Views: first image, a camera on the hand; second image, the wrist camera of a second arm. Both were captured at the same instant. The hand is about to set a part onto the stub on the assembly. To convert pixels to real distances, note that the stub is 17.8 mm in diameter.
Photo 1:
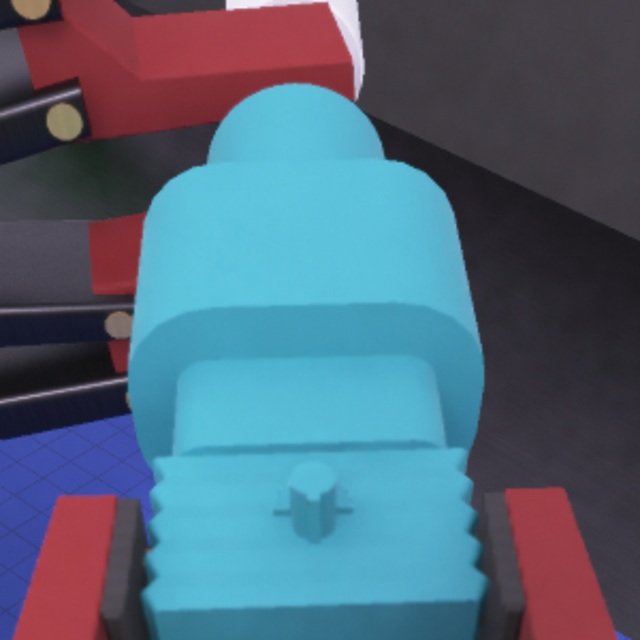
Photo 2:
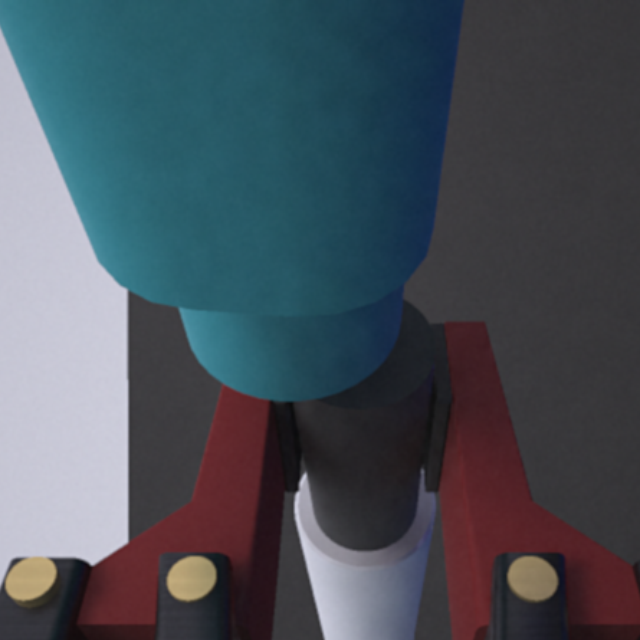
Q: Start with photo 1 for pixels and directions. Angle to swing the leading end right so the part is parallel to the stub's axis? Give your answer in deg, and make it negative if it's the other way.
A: 1
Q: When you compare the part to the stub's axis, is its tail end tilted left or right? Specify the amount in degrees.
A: right, 1°
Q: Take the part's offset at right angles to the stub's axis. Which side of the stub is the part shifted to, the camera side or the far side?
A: The camera side, 7.3 mm.
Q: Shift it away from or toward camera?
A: Away
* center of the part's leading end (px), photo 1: [296, 173]
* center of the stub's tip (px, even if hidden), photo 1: [295, 205]
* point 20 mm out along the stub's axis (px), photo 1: [296, 285]
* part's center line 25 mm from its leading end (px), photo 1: [301, 284]
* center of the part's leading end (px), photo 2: [294, 314]
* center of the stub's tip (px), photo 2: [360, 345]
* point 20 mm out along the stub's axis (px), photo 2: [355, 213]
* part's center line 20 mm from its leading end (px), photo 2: [279, 163]
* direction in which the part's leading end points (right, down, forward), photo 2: [-0.02, 0.53, 0.85]
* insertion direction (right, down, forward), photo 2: [0.02, 0.52, 0.86]
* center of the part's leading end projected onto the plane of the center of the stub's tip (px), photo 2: [298, 340]
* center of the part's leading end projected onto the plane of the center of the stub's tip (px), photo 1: [296, 155]
